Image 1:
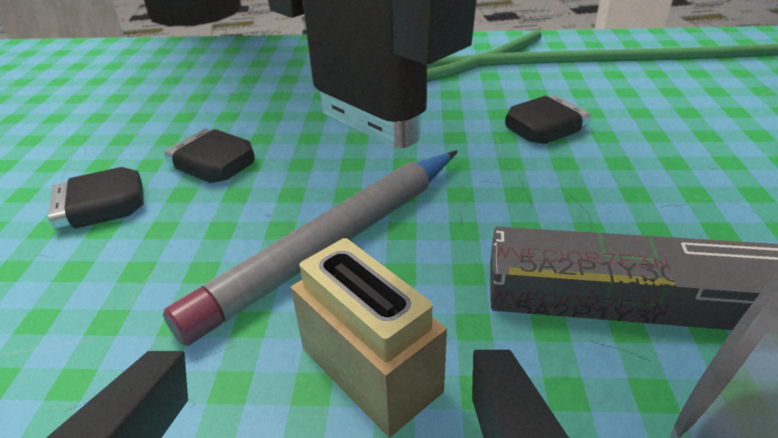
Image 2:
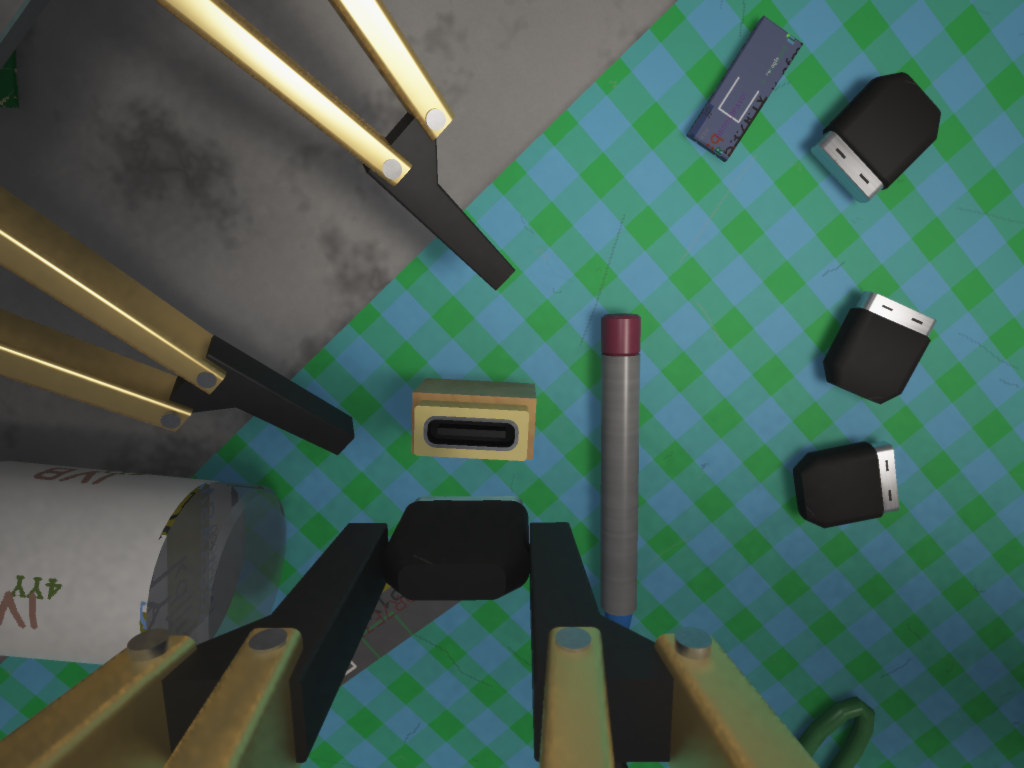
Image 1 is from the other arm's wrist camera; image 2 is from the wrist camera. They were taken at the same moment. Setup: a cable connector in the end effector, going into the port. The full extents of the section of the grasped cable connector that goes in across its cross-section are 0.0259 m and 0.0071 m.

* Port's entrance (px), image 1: [363, 283]
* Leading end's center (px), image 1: [369, 124]
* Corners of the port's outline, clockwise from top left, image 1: [319, 264], [342, 250], [411, 304], [386, 321]
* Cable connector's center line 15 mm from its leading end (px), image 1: [365, 56]
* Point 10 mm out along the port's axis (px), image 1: [360, 253]
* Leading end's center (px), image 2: [468, 510]
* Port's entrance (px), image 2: [471, 433]
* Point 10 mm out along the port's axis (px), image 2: [468, 442]
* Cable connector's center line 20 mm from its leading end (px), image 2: [459, 549]
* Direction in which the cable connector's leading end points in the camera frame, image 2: [0.00, -0.18, 0.98]
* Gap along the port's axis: 40 mm
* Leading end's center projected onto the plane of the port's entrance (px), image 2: [480, 458]
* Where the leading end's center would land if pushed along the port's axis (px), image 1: [377, 262]
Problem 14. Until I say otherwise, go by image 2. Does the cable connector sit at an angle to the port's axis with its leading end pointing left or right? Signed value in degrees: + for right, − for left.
0
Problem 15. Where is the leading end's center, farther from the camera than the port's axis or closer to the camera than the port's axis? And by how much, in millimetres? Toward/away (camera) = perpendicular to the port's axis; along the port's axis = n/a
7 mm farther
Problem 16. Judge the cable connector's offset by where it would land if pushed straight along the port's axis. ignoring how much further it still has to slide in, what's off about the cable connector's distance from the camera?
it's too far
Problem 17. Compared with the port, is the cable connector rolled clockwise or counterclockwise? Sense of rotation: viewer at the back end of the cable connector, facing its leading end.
Counterclockwise
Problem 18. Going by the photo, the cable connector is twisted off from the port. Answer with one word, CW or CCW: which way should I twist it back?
CW
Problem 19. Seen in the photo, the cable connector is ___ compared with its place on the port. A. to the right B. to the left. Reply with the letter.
A
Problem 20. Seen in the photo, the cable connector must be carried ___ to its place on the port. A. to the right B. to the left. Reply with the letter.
B
